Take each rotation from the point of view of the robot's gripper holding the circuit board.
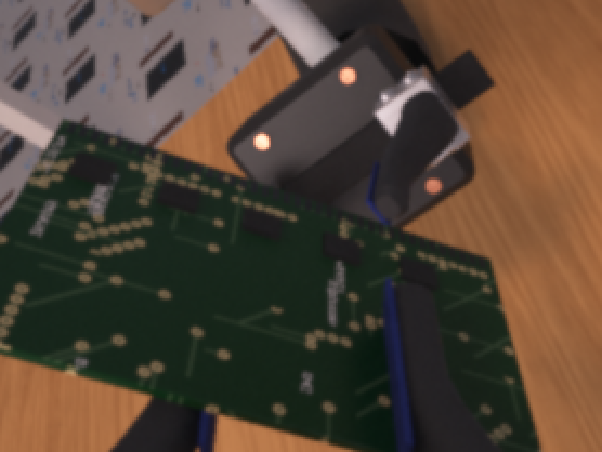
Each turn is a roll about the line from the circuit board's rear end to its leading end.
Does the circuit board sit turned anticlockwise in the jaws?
no
